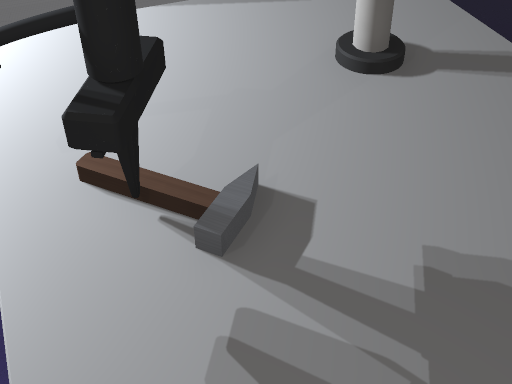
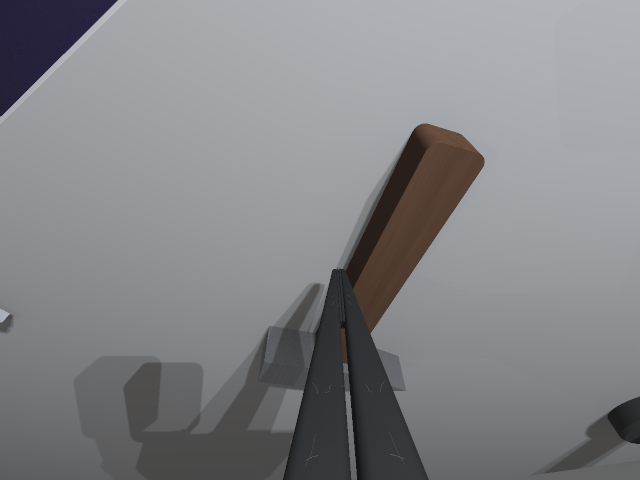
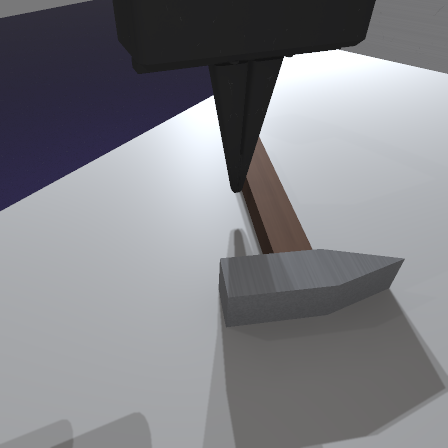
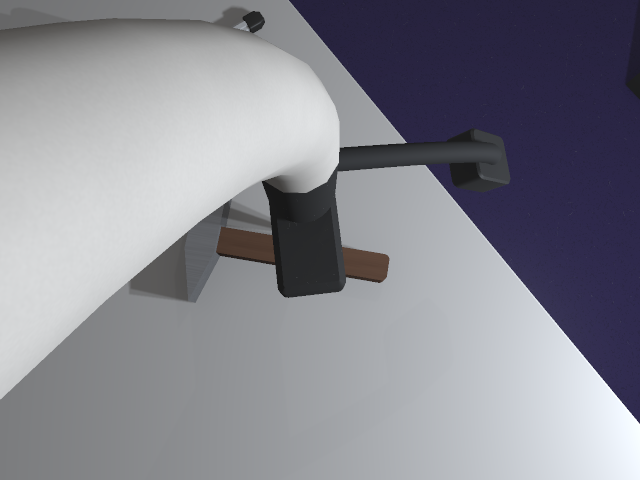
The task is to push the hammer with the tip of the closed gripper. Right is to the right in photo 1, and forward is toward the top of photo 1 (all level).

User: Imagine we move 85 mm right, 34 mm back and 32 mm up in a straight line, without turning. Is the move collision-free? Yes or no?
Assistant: Yes
